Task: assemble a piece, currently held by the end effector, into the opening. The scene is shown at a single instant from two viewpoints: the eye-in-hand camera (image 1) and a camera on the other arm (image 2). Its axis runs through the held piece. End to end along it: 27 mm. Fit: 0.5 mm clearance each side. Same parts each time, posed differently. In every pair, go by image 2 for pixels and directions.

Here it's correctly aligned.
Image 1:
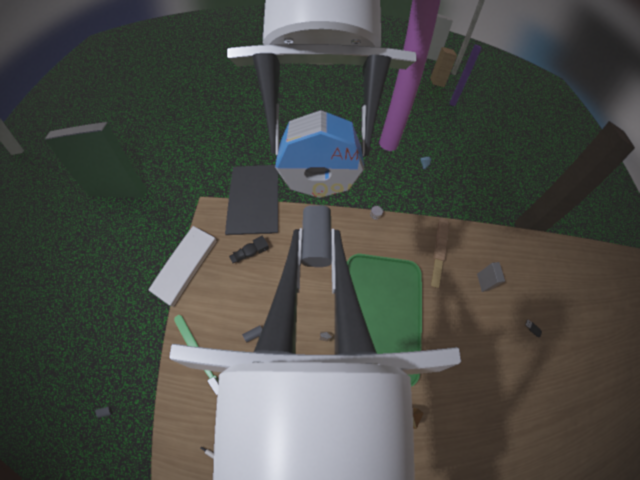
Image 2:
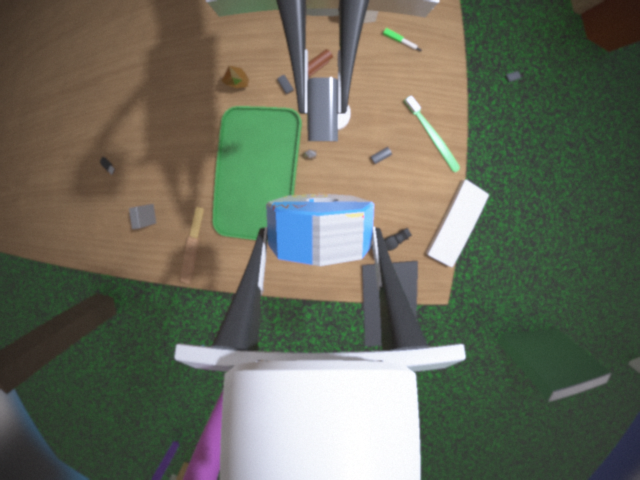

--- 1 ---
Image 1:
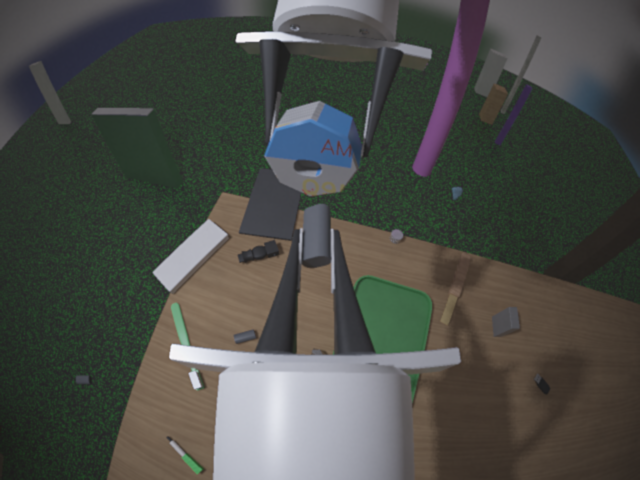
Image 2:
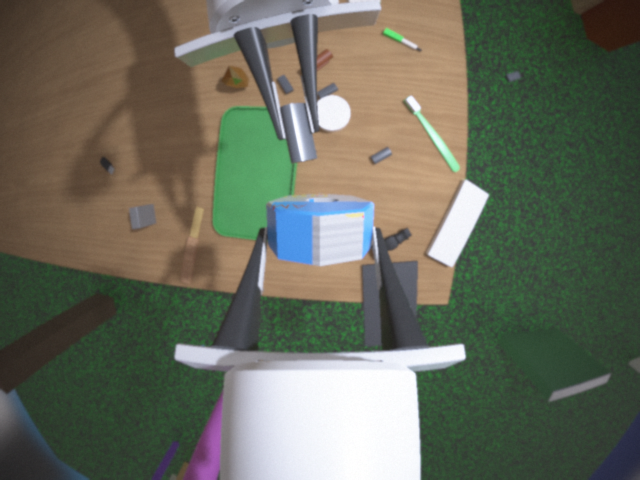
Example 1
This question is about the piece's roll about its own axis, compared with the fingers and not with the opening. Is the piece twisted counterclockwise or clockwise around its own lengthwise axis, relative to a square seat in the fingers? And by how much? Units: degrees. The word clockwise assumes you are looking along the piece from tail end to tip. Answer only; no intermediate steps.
Counterclockwise, 29°
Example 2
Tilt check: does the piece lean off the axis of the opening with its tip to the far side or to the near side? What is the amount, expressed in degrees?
Near side, 4°
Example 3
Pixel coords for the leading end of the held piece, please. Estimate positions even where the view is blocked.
(304, 160)
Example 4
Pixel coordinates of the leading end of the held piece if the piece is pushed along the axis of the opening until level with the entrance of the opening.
(304, 195)
